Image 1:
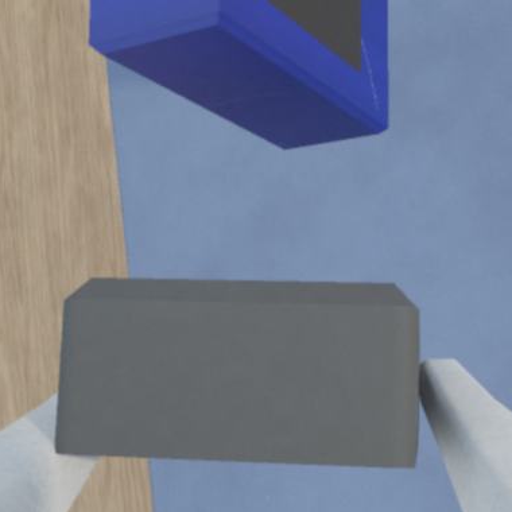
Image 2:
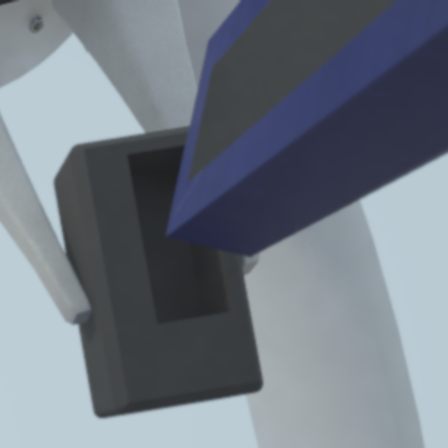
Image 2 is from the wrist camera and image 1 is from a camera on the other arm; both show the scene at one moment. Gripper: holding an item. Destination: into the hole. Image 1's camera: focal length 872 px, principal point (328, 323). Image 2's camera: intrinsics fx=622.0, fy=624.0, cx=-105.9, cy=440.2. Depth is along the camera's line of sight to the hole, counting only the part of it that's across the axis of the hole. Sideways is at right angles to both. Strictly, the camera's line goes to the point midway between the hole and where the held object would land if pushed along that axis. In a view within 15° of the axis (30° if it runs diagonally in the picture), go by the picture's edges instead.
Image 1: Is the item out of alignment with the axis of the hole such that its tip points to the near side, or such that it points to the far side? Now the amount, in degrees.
Near side, 1 deg
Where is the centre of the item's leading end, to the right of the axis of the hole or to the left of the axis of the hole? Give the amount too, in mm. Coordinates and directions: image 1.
0 mm
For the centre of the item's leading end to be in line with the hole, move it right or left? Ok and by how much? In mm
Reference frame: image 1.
0 mm
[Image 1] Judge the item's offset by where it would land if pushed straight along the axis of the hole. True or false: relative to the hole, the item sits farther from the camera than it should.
False
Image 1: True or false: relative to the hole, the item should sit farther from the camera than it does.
True
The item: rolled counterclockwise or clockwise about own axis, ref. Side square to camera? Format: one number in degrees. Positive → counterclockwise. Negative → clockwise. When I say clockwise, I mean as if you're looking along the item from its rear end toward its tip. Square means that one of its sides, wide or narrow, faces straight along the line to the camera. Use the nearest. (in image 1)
-33
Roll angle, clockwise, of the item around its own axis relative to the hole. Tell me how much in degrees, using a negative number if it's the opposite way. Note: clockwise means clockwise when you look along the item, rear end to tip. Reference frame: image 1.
22
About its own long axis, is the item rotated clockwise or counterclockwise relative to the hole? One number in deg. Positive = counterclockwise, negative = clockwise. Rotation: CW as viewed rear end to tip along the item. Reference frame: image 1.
-22
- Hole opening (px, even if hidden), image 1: (251, 307)
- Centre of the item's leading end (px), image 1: (257, 99)
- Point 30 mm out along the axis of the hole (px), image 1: (262, 52)
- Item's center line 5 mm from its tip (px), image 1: (257, 55)
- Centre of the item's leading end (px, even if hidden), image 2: (226, 151)
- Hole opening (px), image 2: (180, 232)
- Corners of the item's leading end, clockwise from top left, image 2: (209, 49), (283, 68), (243, 253), (168, 234)
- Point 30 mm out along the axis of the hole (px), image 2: (266, 164)
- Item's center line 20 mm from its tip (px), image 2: (306, 81)
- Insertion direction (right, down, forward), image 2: [0.00, 0.03, 1.00]
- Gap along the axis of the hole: 22 mm
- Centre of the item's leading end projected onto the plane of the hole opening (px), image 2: (170, 203)
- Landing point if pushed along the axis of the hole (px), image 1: (248, 299)
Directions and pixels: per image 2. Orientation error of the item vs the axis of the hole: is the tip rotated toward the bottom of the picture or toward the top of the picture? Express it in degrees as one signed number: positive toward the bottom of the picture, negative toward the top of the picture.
-1
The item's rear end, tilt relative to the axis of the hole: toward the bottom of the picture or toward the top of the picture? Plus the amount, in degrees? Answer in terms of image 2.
Down, 1 deg
